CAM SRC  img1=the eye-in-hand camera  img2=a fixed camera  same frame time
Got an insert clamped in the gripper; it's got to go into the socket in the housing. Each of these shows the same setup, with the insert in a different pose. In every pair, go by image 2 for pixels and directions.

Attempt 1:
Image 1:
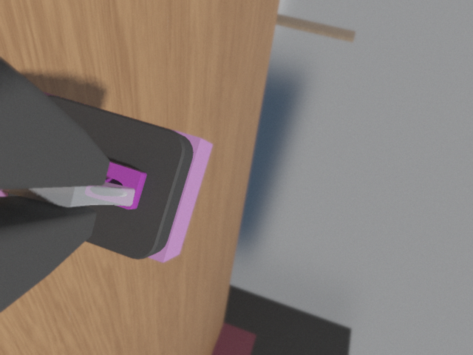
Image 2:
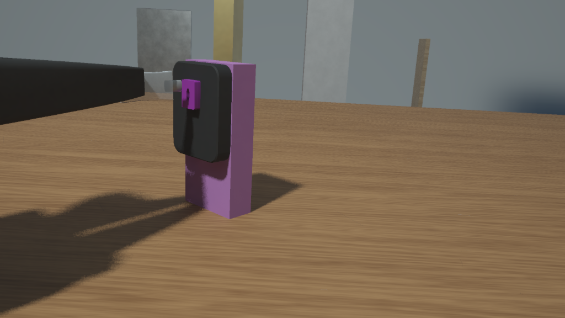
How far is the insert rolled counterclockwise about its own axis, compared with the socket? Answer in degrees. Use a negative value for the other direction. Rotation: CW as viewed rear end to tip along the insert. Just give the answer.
5
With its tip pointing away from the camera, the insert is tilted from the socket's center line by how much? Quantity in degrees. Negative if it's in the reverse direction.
-2
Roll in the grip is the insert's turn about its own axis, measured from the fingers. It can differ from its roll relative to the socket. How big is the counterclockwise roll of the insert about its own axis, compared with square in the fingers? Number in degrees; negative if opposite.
4
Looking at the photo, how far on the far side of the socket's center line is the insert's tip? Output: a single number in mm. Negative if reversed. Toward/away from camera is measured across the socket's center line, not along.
-2

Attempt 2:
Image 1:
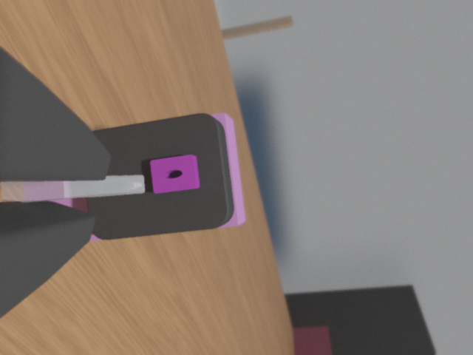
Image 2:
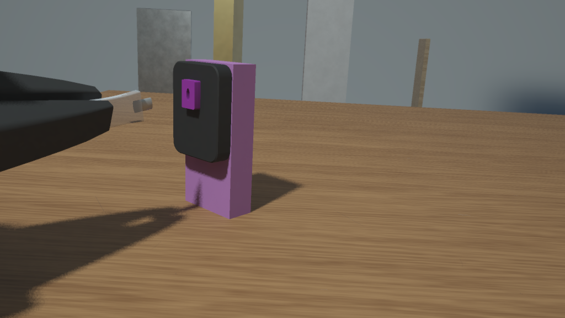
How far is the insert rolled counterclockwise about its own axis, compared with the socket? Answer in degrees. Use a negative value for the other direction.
-3
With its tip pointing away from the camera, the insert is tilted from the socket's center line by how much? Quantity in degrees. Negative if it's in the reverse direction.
-1
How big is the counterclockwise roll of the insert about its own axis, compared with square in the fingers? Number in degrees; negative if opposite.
20
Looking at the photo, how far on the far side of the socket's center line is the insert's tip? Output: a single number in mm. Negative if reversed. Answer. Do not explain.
-3

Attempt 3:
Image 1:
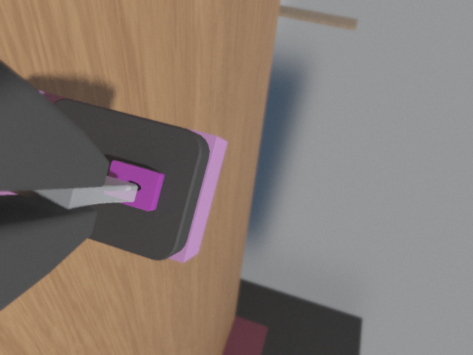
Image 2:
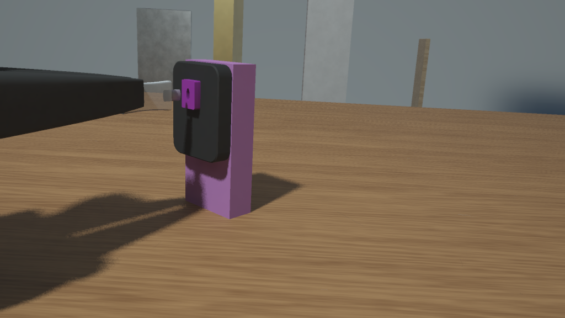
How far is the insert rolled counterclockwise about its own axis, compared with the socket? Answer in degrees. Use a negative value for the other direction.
0
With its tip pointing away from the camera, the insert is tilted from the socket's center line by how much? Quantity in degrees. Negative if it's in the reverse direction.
0
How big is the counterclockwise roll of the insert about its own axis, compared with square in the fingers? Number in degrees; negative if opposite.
0
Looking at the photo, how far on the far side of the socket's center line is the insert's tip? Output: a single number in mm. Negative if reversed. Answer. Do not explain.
0

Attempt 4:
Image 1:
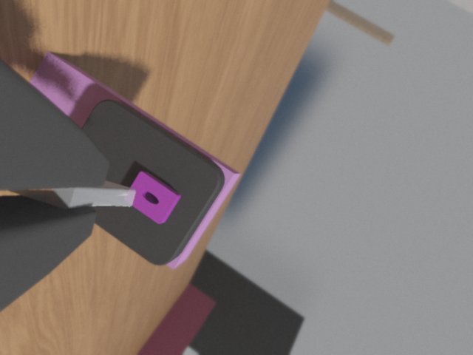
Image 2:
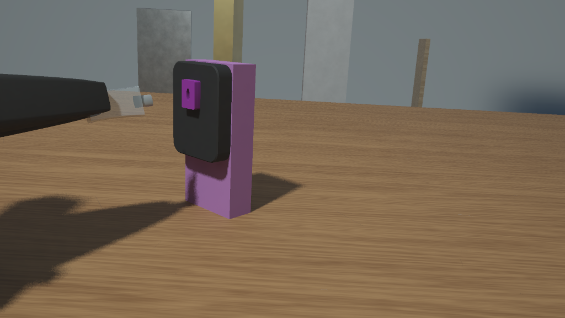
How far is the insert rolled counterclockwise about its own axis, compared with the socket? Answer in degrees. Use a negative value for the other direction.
18
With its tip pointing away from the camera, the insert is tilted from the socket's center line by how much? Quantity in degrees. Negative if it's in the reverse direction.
-3
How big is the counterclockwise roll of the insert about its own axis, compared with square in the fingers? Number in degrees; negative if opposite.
0
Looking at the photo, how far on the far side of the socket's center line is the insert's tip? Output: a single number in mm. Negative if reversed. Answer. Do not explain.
3
